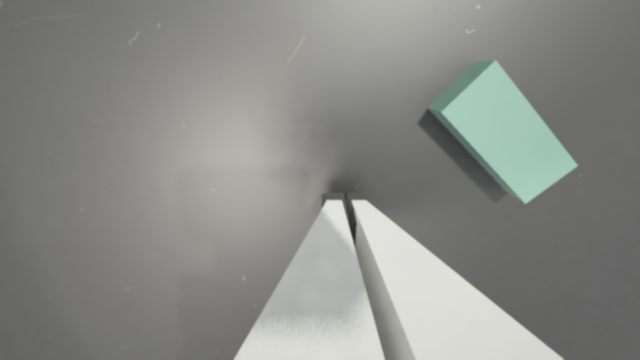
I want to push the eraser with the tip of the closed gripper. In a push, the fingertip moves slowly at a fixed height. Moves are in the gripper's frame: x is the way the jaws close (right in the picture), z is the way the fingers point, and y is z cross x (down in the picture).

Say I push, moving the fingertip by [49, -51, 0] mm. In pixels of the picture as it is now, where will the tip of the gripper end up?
[493, 86]

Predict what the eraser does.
It slides, and turns clockwise by about 50° (seen from above).
